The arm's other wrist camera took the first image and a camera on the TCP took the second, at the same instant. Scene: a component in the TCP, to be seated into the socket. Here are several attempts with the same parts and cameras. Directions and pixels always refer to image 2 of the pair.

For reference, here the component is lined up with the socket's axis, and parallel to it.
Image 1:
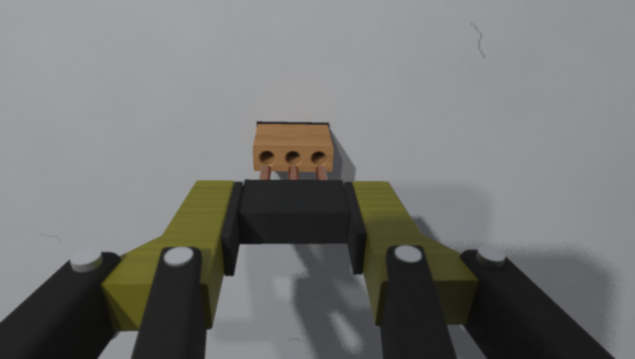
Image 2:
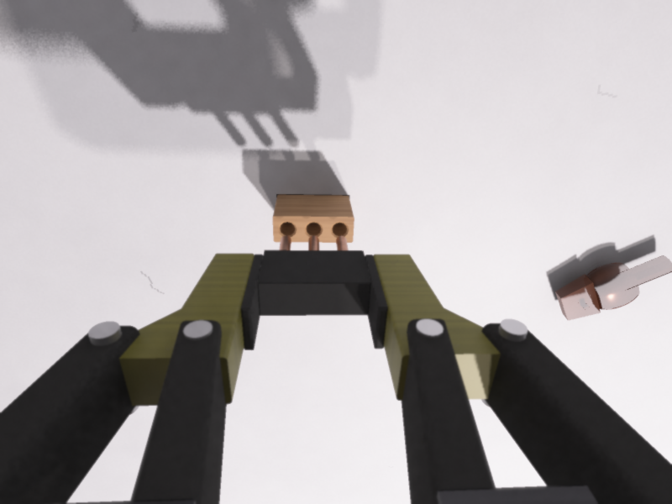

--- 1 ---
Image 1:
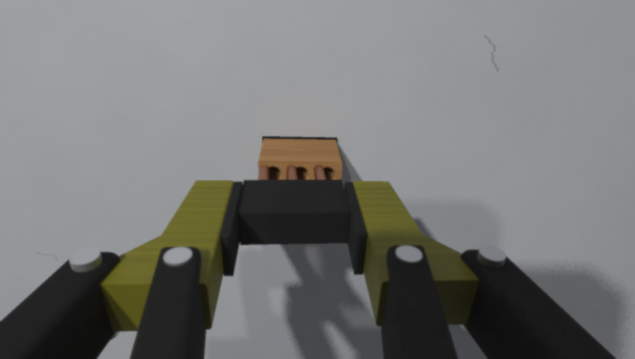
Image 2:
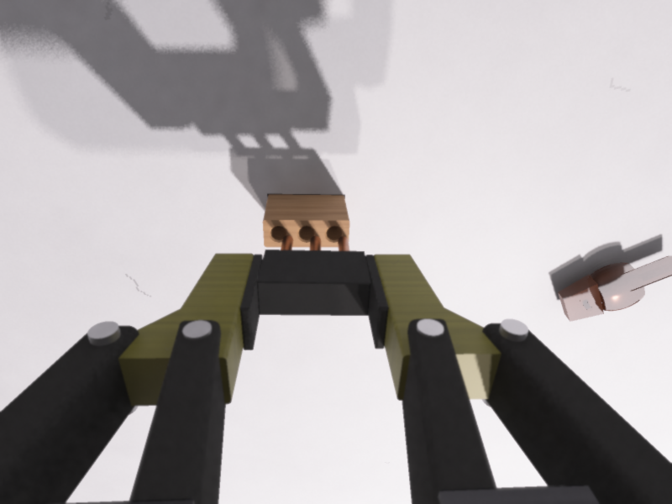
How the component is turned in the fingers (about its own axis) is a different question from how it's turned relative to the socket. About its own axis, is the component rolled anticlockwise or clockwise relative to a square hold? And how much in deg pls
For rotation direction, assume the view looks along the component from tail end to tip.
0°
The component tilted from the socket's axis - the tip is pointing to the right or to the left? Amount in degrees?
2° right
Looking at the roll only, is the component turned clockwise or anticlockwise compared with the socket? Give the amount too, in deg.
0°
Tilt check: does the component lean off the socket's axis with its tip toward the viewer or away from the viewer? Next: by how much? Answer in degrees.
3° away
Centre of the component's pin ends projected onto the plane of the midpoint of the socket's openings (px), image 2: (315, 239)

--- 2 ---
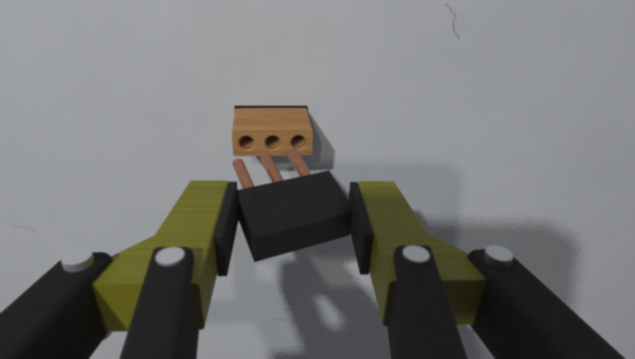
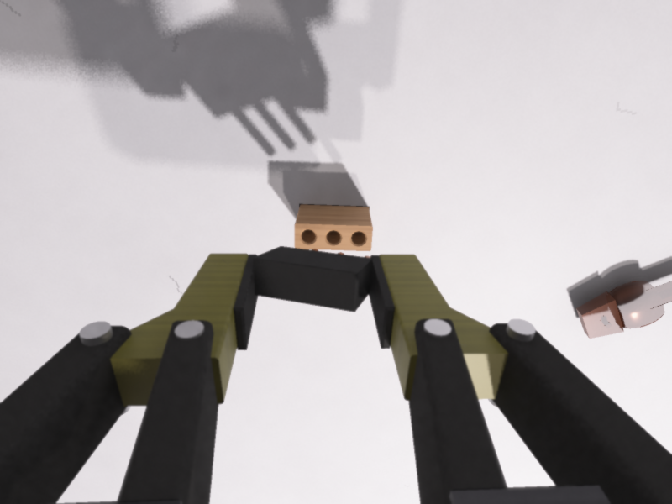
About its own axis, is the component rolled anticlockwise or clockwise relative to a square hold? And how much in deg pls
3° clockwise
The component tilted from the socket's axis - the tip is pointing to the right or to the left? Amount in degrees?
17° right
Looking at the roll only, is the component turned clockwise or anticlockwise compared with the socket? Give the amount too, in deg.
0°
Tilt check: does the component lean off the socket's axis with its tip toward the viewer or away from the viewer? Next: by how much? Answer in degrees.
13° away
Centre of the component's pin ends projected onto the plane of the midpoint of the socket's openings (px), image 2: (340, 241)

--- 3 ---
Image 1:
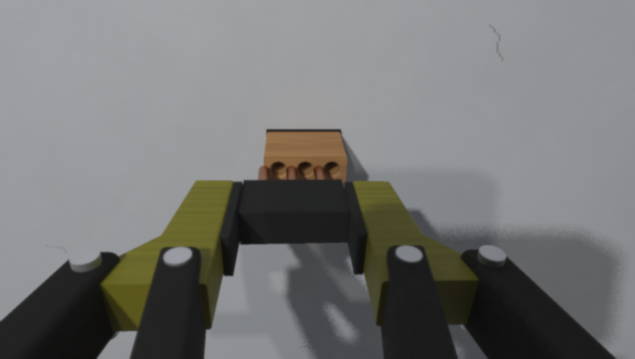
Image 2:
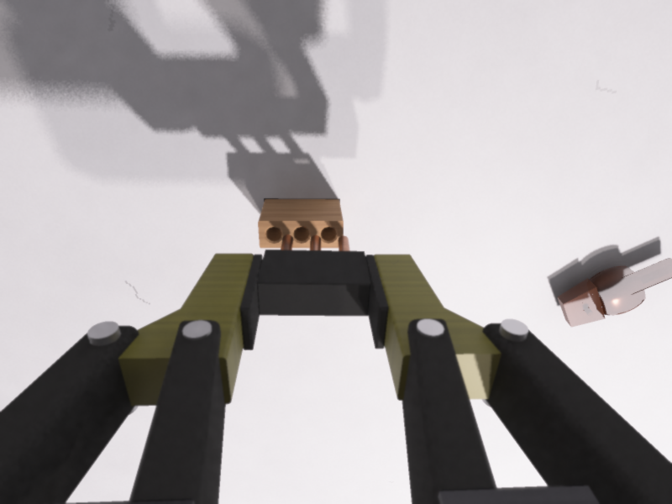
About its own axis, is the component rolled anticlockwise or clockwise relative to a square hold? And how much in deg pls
0°
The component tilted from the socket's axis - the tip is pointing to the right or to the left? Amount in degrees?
1° right
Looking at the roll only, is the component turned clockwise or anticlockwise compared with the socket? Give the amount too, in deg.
1° clockwise
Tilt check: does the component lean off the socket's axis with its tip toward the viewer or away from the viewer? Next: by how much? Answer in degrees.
2° toward
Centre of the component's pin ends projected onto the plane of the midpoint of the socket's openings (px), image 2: (315, 237)

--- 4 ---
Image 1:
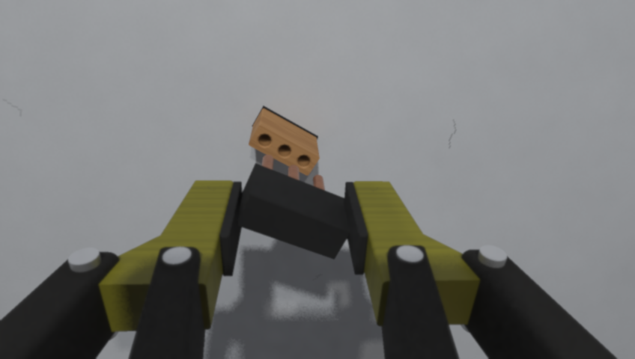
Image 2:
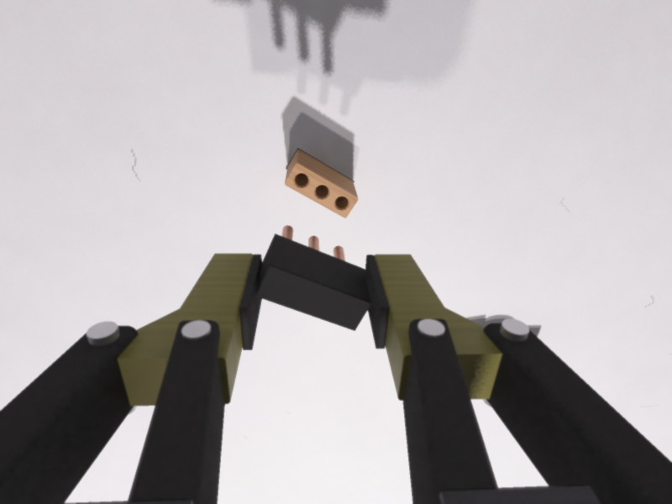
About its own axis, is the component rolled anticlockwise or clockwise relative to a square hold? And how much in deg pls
24° clockwise
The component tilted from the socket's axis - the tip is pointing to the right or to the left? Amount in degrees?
0°
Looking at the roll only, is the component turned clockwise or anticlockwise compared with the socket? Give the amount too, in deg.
6° anticlockwise
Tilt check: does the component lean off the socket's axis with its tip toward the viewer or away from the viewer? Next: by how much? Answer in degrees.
0°
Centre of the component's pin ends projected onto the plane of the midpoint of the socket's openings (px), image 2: (313, 207)

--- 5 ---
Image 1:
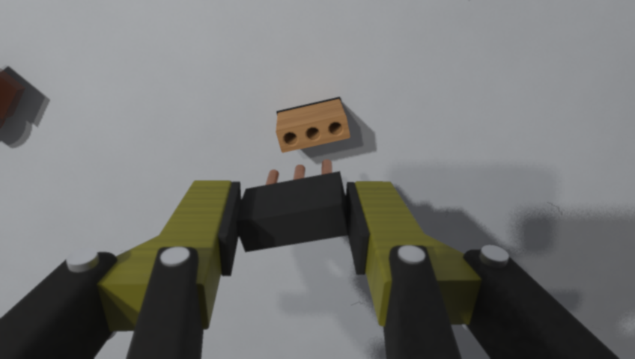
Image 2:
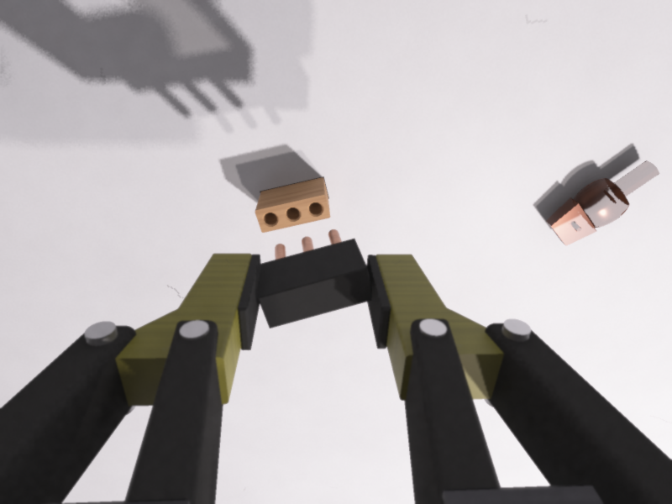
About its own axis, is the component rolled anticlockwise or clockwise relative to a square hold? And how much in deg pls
15° anticlockwise
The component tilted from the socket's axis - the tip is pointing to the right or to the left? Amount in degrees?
5° left
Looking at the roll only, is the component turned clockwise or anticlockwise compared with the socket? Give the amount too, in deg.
0°
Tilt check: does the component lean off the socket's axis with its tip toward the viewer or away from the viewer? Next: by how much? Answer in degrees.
1° away
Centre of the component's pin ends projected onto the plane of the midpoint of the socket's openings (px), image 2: (307, 209)
